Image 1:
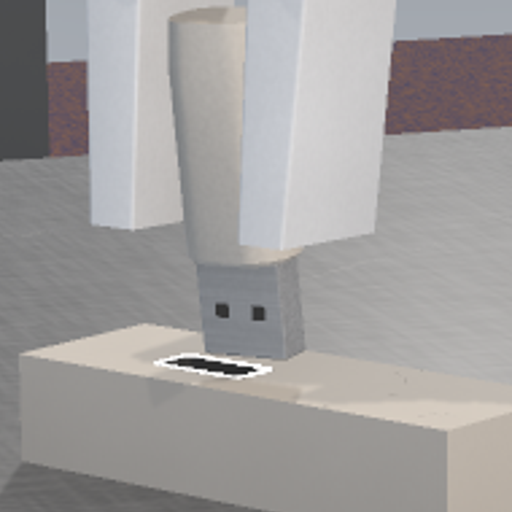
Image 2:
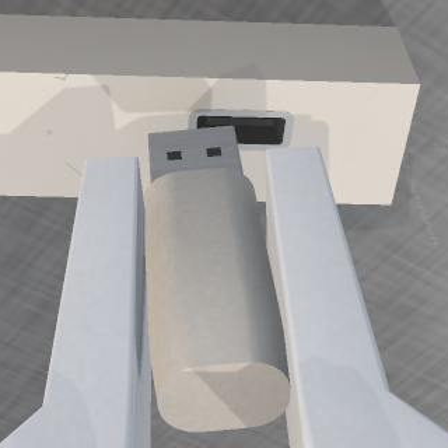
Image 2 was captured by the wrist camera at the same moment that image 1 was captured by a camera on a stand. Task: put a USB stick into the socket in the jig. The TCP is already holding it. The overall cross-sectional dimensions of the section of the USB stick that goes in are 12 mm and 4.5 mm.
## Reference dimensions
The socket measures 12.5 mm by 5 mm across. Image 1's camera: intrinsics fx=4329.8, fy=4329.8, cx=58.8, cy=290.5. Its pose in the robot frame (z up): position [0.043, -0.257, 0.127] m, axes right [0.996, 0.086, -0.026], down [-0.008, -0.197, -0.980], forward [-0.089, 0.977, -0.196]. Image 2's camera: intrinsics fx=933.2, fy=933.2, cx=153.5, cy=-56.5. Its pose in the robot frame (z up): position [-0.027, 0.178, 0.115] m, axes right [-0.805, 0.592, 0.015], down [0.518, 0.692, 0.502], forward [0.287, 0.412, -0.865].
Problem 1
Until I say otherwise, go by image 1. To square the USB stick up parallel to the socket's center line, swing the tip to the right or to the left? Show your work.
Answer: Tip at (255,352)
30 mm back along its center line: (231,110)
If it were straight, that would be at (251,106)
The difference has a component of 19.7 px to the left
At about 8.4 px/mm, that's 19.7 / 8.4 = 2.3 mm
Its back end leans asin(2.3 / 30) = 4° that way, so its tip points to the right
So: Left

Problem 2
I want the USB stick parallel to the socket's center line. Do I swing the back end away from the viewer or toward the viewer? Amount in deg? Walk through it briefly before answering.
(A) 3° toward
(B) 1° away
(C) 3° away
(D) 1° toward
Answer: If it were straight, the USB stick would be seen about 78° from end-on
It's seen about 75° from end-on
Its back end leans 78 - 75 = 3° toward the viewer, so its tip points away from the viewer
So: C

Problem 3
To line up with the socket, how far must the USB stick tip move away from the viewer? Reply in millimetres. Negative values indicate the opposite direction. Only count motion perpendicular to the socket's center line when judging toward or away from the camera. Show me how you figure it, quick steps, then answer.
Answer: Image 1: tip at (255,352), socket at (212,366)
Image 2: tip at (191,141), socket at (240,130)
Let g be the gap along the axis, d the offset away from image 1's camera, and s the offset to the right in image 1
s ≈ 5.2 mm
In image 1 it looks 1.6 mm out along the axis: 0.98 g + 0.21 d = 1.6
In image 2 it looks -6.9 mm across the axis (right is positive): 0.51 d - 0.86 s = -6.9
Solving: g = 2.7 mm, d = -4.8 mm
So: 4.8

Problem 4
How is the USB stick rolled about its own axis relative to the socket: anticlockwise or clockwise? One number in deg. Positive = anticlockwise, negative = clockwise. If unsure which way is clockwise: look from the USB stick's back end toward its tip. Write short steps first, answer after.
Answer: Across its tip, its midline runs from (214,348) to (296,356)
Matched to the socket, that would run from (218,347) to (292,357)
So it's rolled about 7° anticlockwise
So: 7
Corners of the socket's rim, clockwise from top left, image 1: (161,363), (188,356), (265,369), (237,376)
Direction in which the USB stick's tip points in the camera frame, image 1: [0.11, 0.96, 0.25]
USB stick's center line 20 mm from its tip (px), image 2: (204,243)
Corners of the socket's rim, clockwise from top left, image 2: (197,115), (286,117), (282,144), (195,142)
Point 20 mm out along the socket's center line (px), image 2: (255,239)
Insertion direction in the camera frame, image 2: [-0.01, -0.50, 0.86]
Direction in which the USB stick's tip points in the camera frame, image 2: [-0.04, -0.42, 0.91]
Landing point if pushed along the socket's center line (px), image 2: (190,128)
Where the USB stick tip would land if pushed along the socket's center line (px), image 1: (255,374)

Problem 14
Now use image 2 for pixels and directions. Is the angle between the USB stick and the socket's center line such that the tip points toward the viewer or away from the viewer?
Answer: Away
